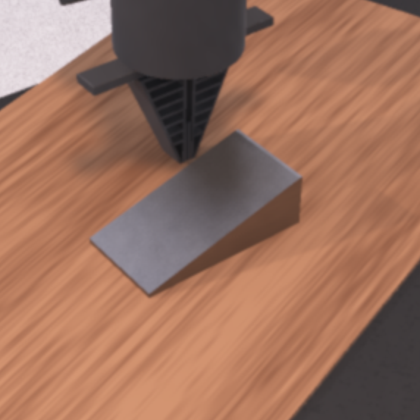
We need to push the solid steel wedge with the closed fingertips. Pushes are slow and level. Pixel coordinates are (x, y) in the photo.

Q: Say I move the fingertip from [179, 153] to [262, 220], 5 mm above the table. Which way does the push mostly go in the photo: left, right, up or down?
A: right

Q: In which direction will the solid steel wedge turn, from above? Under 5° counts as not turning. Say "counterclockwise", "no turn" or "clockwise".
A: clockwise
